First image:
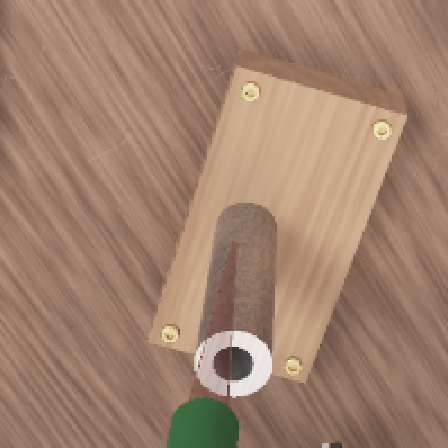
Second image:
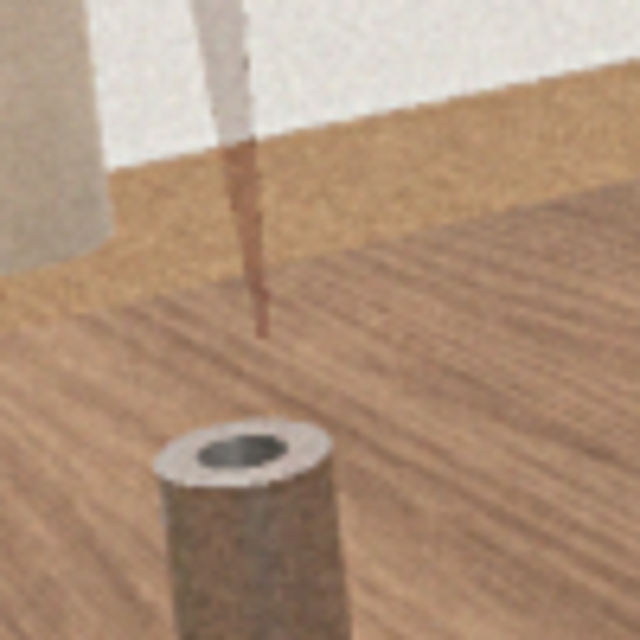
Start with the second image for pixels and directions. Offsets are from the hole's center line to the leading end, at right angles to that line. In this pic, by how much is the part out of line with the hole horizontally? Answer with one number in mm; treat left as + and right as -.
-3.6 mm

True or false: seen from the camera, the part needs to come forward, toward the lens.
True

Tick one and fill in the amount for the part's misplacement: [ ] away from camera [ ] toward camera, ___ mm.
Away from camera, 30.7 mm
